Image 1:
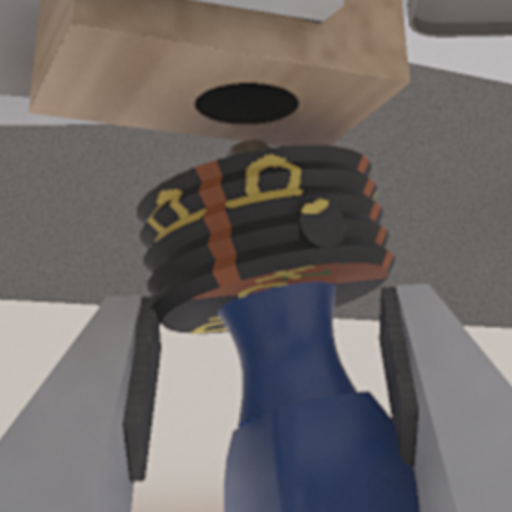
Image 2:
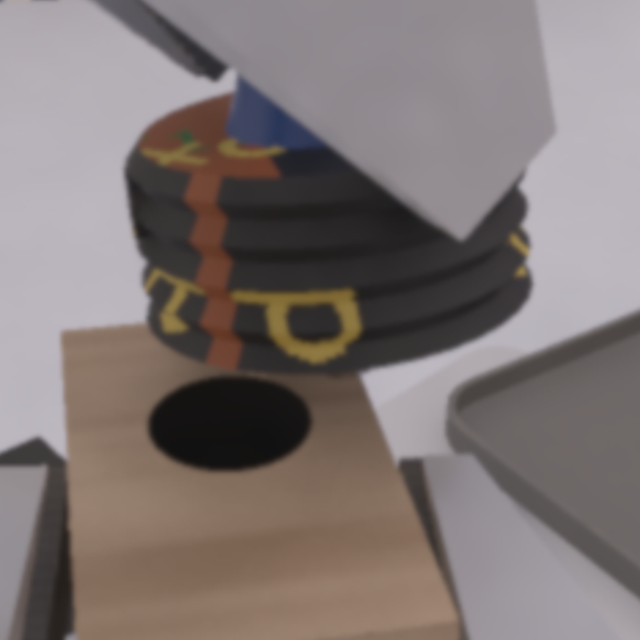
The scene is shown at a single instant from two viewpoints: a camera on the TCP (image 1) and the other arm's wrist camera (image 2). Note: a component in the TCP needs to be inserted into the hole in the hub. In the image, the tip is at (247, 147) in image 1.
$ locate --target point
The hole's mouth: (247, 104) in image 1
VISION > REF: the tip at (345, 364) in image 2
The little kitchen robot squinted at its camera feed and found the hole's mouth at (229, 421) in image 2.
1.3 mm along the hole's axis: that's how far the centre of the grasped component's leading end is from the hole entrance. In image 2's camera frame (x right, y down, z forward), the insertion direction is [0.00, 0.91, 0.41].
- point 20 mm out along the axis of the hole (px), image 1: (248, 270)
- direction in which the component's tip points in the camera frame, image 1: [-0.22, -0.88, 0.42]
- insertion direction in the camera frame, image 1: [-0.05, -0.90, 0.44]
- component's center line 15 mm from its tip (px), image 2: (327, 184)
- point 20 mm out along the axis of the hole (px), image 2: (223, 182)
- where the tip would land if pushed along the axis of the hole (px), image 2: (345, 379)
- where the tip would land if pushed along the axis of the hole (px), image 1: (247, 138)
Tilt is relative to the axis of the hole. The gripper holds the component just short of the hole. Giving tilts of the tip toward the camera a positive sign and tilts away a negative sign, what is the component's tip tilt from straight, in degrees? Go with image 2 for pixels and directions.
+8°
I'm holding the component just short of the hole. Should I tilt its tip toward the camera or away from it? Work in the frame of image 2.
Away from the camera.
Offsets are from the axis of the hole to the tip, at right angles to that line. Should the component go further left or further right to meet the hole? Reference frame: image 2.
left
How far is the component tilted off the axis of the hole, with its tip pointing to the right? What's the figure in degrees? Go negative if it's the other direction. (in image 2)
6
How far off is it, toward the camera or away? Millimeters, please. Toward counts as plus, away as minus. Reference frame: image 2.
-5 mm
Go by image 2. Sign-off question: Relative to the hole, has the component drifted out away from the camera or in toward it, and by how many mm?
Out away from the camera, 5 mm
